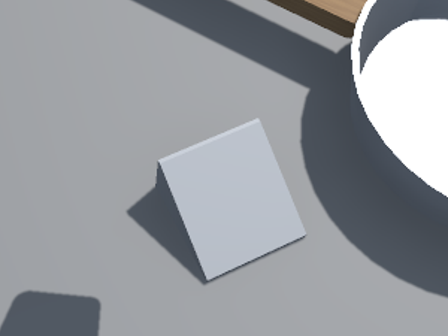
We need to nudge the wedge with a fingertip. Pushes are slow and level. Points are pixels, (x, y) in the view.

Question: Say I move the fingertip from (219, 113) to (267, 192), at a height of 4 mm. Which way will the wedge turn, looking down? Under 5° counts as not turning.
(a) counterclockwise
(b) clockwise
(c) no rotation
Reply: b
